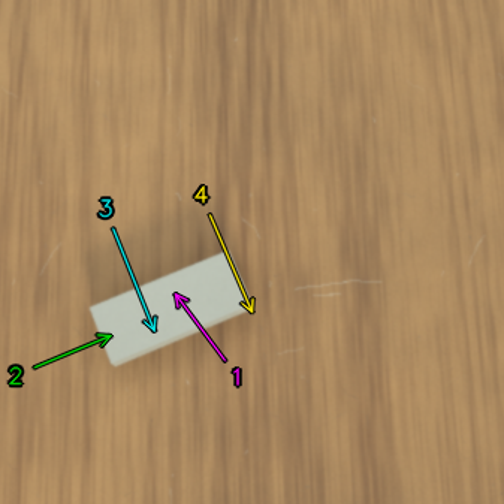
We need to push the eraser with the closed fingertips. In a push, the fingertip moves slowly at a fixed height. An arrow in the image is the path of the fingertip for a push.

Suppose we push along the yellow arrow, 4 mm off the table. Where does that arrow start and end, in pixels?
From [209, 214] to [252, 311]

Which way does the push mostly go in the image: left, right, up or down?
down

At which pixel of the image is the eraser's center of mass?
[171, 308]

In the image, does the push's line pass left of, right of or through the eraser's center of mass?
Right of it

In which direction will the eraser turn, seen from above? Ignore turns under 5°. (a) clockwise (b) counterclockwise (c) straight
a
